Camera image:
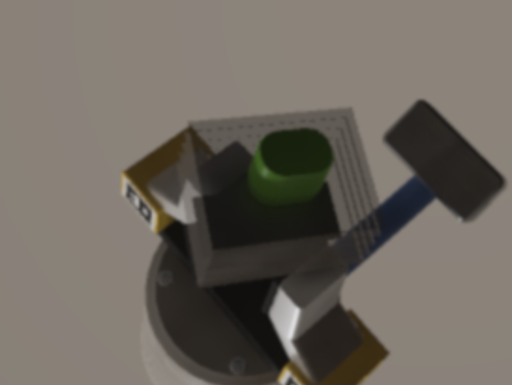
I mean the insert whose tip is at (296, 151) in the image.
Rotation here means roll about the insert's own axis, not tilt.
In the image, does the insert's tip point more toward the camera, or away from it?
toward
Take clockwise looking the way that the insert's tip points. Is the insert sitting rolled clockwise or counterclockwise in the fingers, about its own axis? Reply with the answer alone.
counterclockwise
